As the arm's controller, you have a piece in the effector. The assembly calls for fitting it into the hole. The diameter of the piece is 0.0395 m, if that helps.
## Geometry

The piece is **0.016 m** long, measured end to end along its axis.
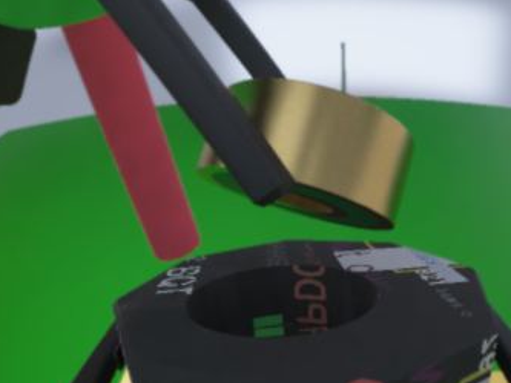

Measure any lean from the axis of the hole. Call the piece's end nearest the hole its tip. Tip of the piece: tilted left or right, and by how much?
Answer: Left by 20°
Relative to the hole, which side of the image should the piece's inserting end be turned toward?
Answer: Right
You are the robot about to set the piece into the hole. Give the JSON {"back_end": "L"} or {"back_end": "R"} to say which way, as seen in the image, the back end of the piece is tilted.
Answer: {"back_end": "R"}
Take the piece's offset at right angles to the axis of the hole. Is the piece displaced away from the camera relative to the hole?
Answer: No
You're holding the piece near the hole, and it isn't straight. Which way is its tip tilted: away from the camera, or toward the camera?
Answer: toward
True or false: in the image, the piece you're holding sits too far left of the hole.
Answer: False
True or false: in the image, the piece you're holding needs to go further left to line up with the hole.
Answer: True
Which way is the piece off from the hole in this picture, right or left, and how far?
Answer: Right, 4 mm
